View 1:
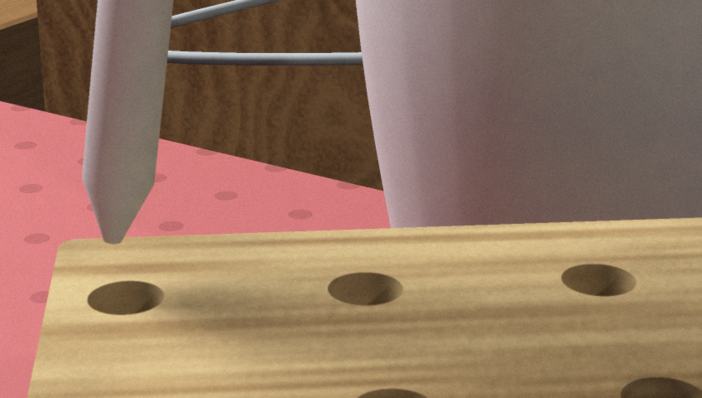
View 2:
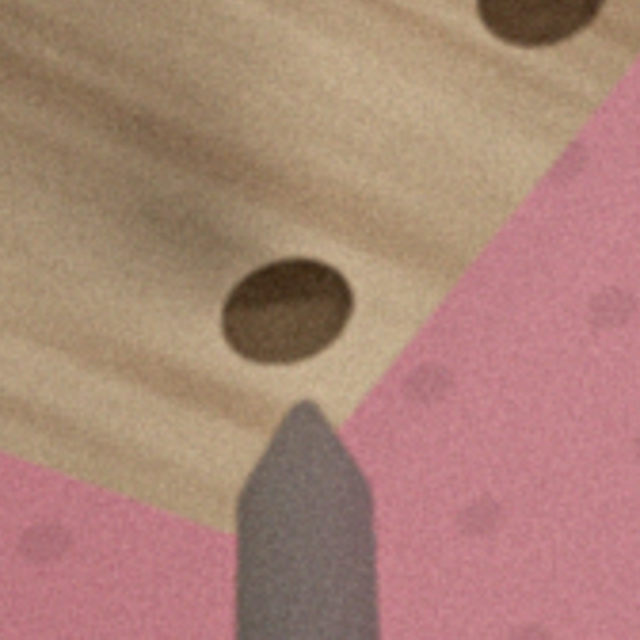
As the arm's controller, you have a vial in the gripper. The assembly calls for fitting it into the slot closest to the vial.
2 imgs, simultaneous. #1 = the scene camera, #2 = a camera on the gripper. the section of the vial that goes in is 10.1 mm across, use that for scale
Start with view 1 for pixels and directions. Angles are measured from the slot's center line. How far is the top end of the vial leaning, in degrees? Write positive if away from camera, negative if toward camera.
+4.0°

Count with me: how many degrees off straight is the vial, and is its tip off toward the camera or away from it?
4.0 degrees, toward the camera.

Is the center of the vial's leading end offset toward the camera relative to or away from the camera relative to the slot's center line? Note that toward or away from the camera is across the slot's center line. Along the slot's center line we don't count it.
Away

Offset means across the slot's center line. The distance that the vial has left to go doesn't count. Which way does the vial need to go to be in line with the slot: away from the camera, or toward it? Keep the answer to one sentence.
It needs to go toward the camera.

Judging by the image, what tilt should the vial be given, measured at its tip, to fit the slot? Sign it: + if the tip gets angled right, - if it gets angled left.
8.5°

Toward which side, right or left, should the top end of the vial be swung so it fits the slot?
left
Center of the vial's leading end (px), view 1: [112, 240]
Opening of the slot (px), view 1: [125, 297]
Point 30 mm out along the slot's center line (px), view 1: [113, 97]
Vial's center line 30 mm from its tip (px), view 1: [132, 33]
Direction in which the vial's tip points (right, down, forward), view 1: [-0.14, 0.95, 0.30]
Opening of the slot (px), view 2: [287, 312]
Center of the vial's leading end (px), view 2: [304, 411]
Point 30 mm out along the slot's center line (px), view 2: [360, 625]
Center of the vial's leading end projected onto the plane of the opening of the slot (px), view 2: [287, 338]
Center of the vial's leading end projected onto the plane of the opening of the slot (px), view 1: [115, 291]

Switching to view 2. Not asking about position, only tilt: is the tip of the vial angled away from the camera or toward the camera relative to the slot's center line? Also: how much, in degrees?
Away, 2.7°

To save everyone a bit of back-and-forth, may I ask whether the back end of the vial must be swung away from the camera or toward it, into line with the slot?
Away
